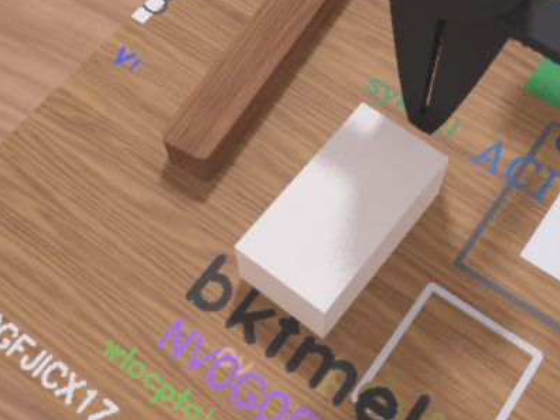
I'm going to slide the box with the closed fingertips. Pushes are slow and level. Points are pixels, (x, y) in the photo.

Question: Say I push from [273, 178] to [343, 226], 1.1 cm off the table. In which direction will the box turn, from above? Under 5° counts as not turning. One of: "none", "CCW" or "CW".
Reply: none
